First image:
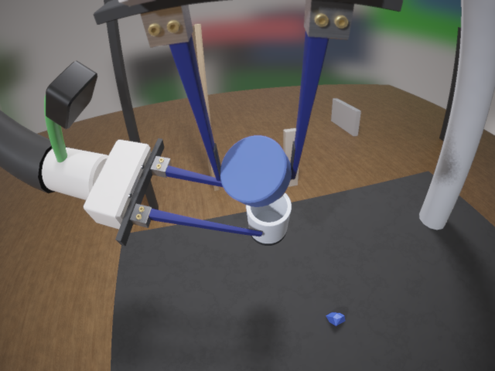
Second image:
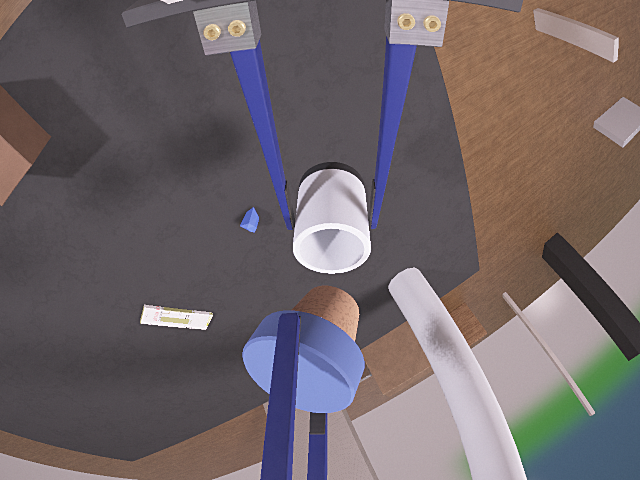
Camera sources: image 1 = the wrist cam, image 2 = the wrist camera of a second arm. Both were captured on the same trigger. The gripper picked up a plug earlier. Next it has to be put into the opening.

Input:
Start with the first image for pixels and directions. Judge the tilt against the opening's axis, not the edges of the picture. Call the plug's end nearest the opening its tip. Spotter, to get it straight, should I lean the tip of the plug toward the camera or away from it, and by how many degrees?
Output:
Toward the camera, 17.5°
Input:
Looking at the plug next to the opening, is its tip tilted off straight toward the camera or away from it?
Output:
Its tip is tilted off away from the camera.
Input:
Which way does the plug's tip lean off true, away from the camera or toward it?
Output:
Away
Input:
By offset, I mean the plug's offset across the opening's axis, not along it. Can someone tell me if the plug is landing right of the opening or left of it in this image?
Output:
It's landing right of it.
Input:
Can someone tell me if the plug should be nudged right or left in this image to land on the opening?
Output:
It should be nudged left.
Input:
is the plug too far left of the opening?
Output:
no
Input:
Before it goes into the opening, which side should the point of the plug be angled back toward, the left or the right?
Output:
It should be angled back toward the left.
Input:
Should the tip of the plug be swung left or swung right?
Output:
It should be swung left.
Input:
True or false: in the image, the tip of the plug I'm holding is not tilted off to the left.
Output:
True
